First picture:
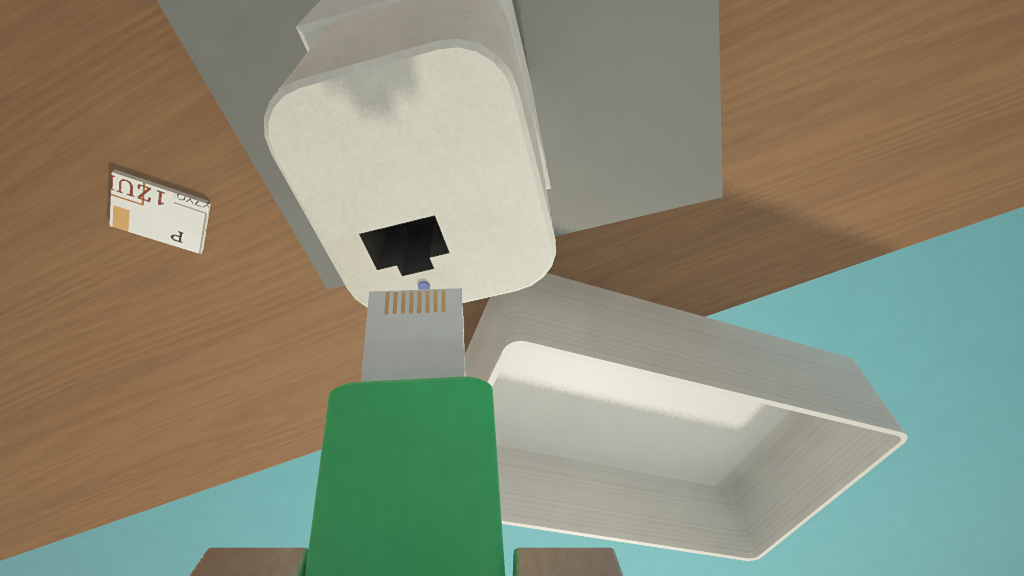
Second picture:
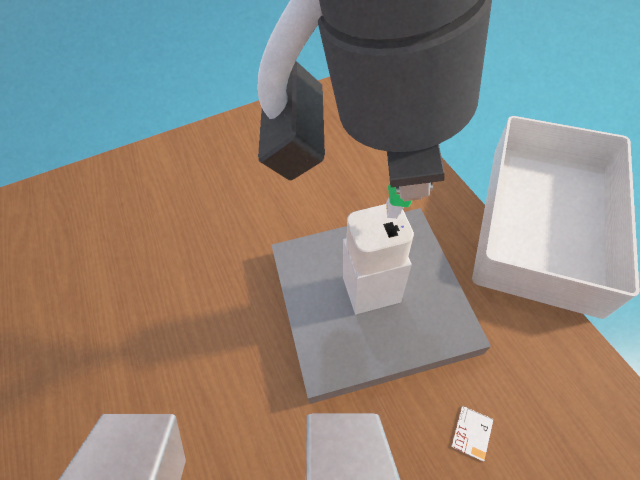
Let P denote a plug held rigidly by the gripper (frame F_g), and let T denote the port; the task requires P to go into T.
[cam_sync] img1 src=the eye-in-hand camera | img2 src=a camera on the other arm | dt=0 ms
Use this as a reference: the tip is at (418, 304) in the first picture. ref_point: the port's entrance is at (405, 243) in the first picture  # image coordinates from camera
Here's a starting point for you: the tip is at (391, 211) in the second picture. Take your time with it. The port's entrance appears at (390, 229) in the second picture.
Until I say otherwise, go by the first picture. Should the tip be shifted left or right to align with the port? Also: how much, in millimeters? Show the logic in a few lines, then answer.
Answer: Tip at (418, 304), port at (405, 243)
Gap along the axis ≈ 15.8 mm
Pushed straight in, it lands at (427, 238)
Its miss has a component of 21.0 px right
Scale that way ≈ 6.66 px/mm
Offset = 21.0 / 6.66 = 3.2 mm
Answer: 3.2 mm left
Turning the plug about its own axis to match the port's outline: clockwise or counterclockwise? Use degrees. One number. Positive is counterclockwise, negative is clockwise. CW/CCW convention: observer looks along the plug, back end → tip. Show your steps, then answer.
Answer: Across its tip, its midline runs from (373, 306) to (462, 302)
Matched to the port, that would run from (376, 313) to (460, 295)
So it's rolled about 16° clockwise
Answer: 16
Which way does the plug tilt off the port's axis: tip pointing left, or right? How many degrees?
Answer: 5 degrees left
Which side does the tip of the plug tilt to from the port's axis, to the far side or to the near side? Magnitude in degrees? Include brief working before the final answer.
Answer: If it were straight, the plug would be seen about 40° from end-on
It's seen about 52° from end-on
Its back end leans 52 - 40 = 12° to the far side, so its tip points to the near side
Answer: 12 degrees to the near side
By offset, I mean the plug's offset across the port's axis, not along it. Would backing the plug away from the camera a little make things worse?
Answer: No
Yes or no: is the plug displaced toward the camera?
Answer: Yes
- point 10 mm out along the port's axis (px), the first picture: (397, 283)
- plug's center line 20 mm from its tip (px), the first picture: (414, 446)
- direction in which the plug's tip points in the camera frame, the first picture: [-0.09, -0.78, 0.61]
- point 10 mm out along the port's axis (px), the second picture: (392, 221)
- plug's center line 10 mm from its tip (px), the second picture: (396, 201)
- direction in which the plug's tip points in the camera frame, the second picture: [-0.16, 0.57, 0.80]
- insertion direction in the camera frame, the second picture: [0.05, 0.55, 0.84]
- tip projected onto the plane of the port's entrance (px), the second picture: (388, 225)
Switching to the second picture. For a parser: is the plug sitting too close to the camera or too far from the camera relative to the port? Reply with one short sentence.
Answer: It is too far from the camera.
